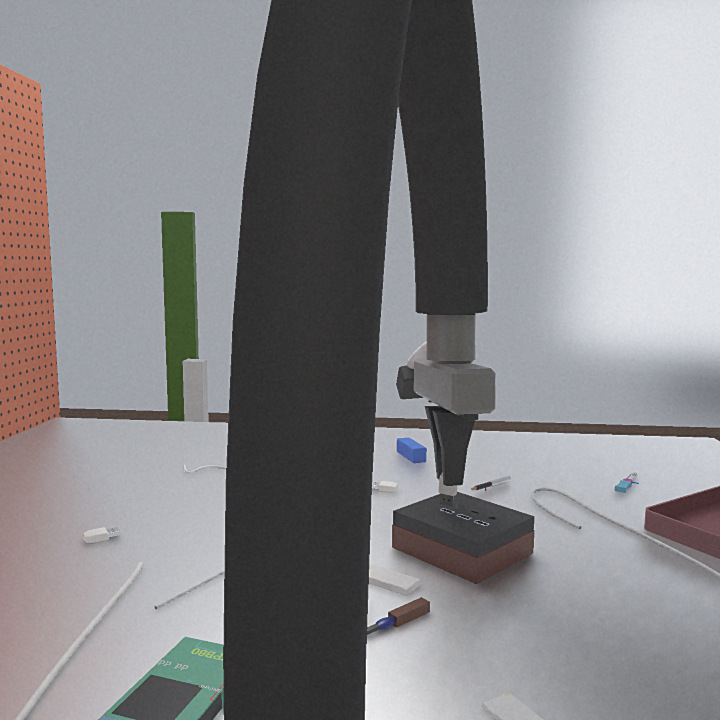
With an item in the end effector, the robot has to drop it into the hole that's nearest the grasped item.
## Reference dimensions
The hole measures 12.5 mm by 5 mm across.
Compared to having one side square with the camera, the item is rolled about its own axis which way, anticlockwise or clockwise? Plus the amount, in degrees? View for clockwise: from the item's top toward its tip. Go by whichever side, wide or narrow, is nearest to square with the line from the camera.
Hard to tell from this view: somewhere between 44.0° clockwise and 7.0° clockwise. I'd look again from closer, or from another side.

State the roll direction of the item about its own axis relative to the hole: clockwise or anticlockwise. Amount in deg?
Unclear from this view: somewhere between 4.0° clockwise and 33.0° anticlockwise. I'd look again from closer, or from another side.

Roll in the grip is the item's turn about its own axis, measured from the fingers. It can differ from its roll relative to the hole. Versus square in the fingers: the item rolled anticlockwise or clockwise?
Clockwise

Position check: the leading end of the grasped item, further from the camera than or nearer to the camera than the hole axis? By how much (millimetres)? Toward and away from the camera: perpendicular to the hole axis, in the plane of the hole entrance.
Can't tell exactly from this view: probably between 7 mm nearer and 5 mm further. A closer look or another angle would help.

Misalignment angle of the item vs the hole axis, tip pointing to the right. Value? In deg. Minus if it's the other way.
-2.4

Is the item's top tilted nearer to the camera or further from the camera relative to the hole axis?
Nearer

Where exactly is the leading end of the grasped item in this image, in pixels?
(446, 504)

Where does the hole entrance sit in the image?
(447, 510)

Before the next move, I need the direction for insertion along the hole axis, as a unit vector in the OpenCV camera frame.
[-0.01, 0.99, 0.15]

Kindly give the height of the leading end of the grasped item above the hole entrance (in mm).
6 mm

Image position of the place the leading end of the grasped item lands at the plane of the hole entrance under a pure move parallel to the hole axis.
(446, 510)

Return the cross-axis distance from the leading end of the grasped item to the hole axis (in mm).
2 mm
